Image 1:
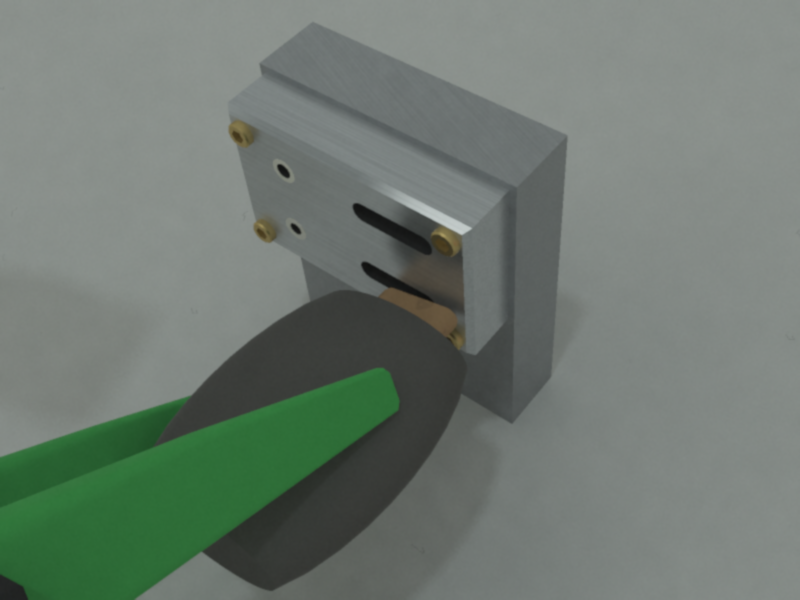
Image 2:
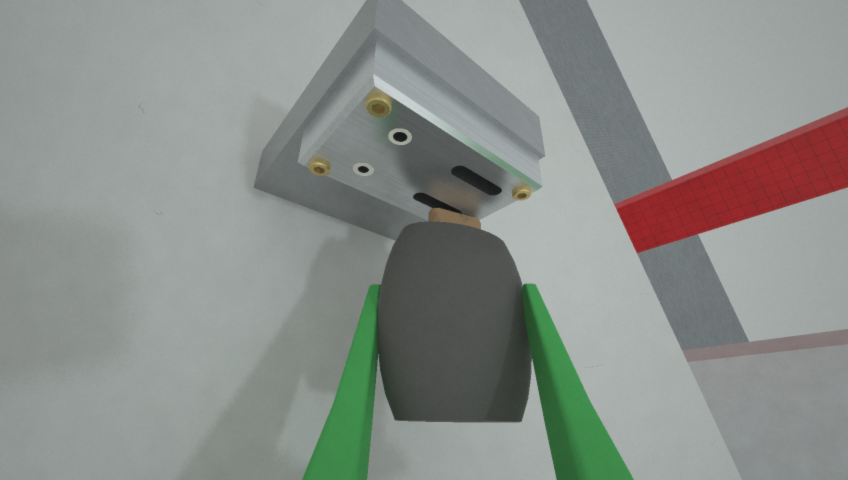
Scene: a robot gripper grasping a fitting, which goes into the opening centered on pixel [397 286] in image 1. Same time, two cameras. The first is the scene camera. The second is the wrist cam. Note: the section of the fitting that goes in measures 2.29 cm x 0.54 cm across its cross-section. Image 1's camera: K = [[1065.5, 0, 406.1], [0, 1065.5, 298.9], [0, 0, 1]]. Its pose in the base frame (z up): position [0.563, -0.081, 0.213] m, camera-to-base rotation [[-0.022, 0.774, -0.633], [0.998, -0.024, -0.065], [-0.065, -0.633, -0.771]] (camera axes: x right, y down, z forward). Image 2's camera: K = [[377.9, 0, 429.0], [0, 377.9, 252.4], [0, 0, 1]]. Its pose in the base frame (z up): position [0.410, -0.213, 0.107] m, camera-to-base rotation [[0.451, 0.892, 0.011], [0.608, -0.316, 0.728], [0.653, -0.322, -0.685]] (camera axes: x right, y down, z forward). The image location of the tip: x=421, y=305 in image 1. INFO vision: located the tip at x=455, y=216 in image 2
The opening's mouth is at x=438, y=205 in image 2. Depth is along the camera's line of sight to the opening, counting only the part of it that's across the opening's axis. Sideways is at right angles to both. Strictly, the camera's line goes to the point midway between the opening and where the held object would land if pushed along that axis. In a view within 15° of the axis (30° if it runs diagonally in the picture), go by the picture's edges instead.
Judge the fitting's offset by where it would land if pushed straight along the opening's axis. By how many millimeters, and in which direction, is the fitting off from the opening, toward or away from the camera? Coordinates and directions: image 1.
5 mm toward the camera
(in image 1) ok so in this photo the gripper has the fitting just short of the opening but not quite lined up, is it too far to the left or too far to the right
too far to the right
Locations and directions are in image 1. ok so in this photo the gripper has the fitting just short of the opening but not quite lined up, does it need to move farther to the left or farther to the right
farther to the left
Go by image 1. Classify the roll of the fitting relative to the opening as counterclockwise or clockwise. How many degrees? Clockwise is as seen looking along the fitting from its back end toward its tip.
counterclockwise, 14°
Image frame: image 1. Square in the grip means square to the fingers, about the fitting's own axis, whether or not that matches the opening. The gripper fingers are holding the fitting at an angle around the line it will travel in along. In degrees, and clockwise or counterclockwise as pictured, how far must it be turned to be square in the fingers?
26 degrees, counterclockwise
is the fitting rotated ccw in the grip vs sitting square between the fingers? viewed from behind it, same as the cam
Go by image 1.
no
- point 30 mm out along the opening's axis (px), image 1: x=316, y=368
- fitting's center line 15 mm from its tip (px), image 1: x=382, y=346
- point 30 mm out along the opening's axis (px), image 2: x=438, y=277
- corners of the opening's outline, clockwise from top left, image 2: x=409, y=197, x=419, y=190, x=464, y=212, x=454, y=218
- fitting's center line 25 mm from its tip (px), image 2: x=456, y=274
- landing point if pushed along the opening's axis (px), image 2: x=455, y=212
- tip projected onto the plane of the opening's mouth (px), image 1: x=426, y=301
